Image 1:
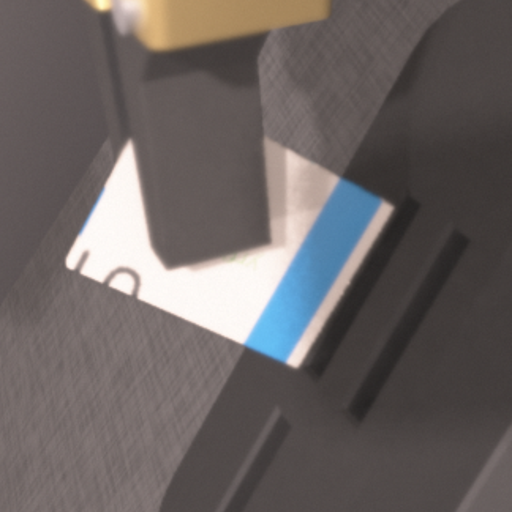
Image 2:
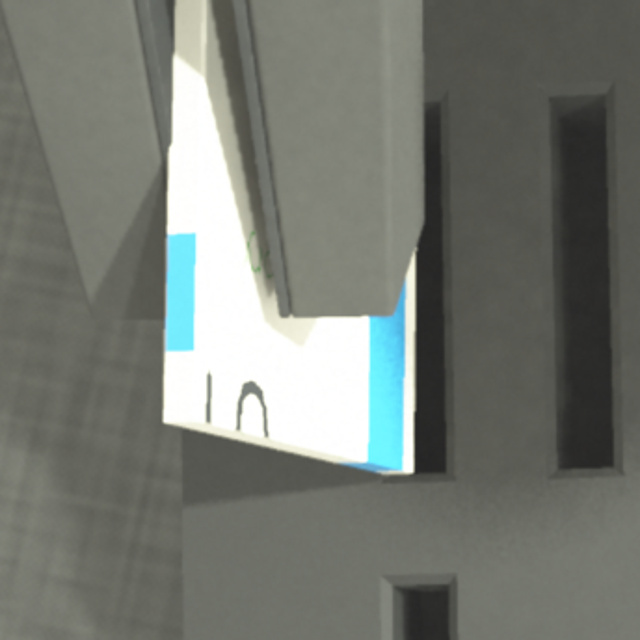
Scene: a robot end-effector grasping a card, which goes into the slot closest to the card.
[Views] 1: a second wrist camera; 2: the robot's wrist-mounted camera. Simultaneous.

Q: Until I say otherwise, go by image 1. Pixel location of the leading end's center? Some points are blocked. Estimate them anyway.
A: [343, 286]

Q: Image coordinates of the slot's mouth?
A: [360, 285]

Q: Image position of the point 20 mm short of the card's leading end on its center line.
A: [205, 219]

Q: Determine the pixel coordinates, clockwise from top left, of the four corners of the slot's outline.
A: [403, 192], [418, 203], [317, 377], [304, 363]

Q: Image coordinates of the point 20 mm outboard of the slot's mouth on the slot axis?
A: [232, 230]

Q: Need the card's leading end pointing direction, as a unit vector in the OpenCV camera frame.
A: [0.81, 0.38, 0.44]

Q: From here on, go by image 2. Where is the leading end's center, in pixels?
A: [401, 296]

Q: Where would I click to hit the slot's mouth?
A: [413, 285]

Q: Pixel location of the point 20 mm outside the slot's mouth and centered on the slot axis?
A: [356, 227]

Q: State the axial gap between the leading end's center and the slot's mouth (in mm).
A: 1.8 mm

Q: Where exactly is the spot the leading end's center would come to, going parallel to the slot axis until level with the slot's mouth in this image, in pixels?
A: [405, 301]

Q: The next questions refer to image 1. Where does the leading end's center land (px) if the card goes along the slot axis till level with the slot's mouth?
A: [353, 291]

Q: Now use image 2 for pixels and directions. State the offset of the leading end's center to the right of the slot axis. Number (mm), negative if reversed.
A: -0.5

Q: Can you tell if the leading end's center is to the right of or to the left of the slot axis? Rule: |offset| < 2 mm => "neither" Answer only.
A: neither

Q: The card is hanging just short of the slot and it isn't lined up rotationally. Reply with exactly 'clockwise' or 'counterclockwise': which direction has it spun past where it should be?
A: clockwise

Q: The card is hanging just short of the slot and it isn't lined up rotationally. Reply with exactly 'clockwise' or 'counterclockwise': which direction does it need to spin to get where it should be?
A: counterclockwise

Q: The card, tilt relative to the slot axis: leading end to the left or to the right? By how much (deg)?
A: right, 11°

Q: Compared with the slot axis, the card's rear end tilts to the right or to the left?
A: left

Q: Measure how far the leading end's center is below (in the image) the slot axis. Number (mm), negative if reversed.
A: 1.1

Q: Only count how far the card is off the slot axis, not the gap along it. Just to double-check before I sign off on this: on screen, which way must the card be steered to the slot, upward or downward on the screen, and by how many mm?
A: Upward, 1.1 mm
